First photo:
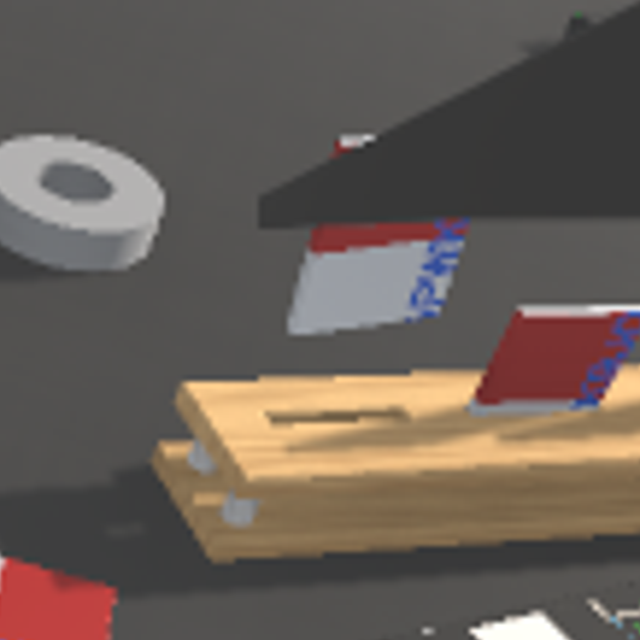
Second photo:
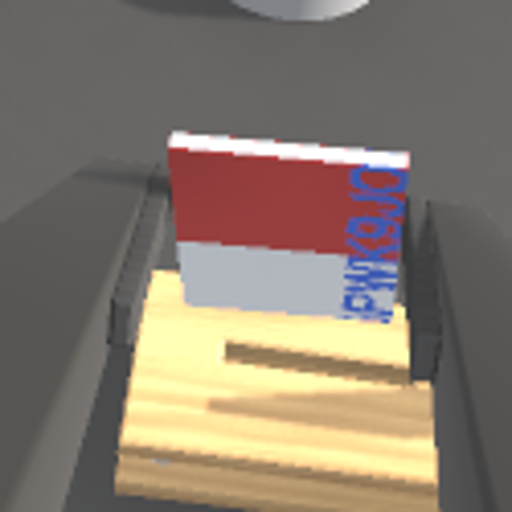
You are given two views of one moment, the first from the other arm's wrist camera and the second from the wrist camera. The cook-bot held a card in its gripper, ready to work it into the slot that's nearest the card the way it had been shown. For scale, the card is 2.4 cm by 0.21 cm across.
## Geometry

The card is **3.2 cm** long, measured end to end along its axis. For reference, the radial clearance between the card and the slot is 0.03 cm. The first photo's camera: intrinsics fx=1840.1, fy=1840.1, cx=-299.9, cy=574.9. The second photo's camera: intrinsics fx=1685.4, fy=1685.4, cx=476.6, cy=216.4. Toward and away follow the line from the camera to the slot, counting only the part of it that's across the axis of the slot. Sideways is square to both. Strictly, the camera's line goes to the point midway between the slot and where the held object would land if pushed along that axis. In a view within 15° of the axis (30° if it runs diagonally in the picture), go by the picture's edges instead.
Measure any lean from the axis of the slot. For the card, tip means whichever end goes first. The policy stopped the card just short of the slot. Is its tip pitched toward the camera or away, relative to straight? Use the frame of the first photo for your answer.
Its tip is pitched away from the camera.
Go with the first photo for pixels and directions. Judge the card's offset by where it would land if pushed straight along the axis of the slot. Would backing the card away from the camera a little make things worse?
No
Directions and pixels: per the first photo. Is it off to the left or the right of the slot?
left
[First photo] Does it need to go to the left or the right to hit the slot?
right
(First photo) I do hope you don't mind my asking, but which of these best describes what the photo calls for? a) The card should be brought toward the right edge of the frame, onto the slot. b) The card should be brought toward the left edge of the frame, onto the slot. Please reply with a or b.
a
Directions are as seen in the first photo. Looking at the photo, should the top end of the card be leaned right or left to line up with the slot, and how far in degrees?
Right, 6°
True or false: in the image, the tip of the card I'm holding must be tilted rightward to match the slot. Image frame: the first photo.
False
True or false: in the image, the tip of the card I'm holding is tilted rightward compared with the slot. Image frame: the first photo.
True
